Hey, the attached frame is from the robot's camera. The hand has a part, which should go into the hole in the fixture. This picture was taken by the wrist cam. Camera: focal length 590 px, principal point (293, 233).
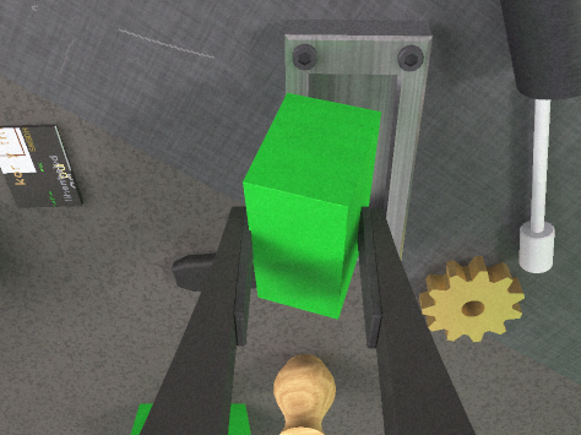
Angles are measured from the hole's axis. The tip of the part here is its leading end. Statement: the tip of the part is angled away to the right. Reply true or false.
true
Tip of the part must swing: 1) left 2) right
1
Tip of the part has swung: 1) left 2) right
2
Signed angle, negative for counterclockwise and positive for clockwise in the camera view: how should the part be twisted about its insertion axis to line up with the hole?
-2°
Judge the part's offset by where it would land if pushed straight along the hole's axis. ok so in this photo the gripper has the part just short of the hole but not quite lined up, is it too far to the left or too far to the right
too far to the left
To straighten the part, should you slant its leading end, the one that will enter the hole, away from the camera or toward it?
away
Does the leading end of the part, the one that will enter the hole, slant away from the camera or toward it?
toward
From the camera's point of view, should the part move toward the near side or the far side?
Toward the far side.
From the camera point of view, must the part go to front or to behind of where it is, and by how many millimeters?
To behind, 2.6 mm
